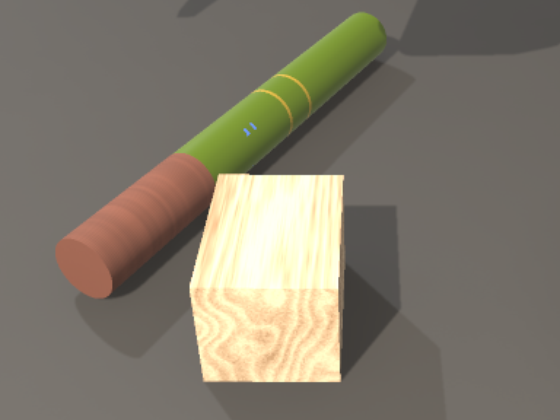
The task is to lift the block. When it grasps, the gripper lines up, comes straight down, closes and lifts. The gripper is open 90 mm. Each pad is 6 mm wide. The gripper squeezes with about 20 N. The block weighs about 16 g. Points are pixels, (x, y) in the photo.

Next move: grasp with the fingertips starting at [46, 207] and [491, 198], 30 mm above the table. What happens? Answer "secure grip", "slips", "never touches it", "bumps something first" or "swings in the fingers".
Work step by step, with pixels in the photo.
Way in: clear.
Between the pads: nothing. They close 5 mm short of it.
Answer: never touches it
